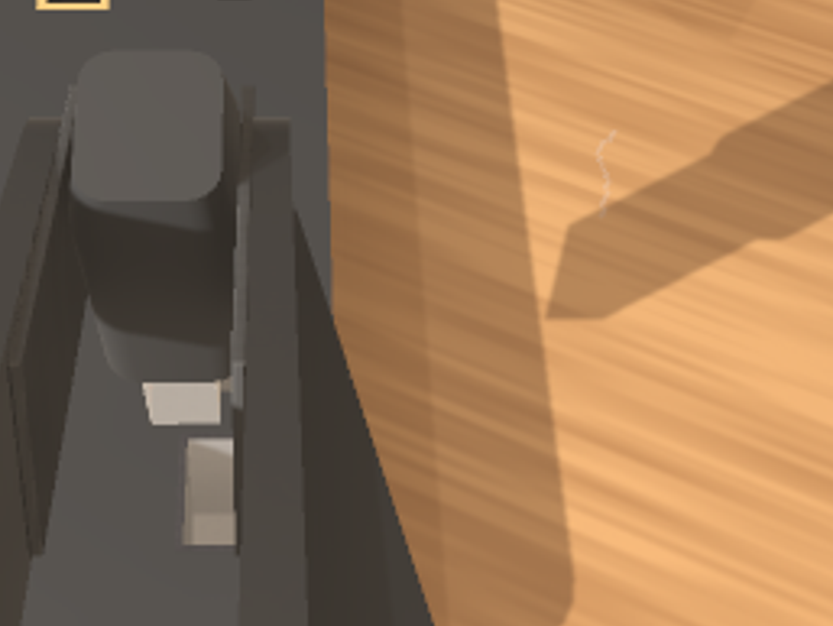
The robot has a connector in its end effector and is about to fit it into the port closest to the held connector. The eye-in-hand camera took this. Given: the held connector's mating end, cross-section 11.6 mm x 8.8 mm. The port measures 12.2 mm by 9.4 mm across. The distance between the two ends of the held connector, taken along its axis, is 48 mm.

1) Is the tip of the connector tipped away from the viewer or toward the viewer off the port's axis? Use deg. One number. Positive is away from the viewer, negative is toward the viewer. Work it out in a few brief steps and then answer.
Tip at [187, 367]
30 mm back along its center line: [166, 235]
If it were straight, that would be at [172, 158]
The difference has a component of 69.2 px toward the viewer
At about 9.16 px/mm, that's 69.2 / 9.16 = 7.6 mm
Its tail end leans asin(7.6 / 30) = 15° that way, so its tip points away from the viewer
Answer: 15
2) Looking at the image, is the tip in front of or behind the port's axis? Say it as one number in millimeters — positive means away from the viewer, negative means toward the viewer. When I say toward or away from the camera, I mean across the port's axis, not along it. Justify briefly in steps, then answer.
Tip at [187, 367], port at [221, 490]
Gap along the axis ≈ 13.4 mm
Pushed straight in, it lands at [193, 442]
Its miss has a component of 49.7 px away from the viewer
Scale that way ≈ 8.38 px/mm
Offset = 49.7 / 8.38 = 5.9 mm
Answer: 5.9
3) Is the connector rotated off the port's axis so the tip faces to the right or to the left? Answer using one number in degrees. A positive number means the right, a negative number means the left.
2
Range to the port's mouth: 16.4 cm
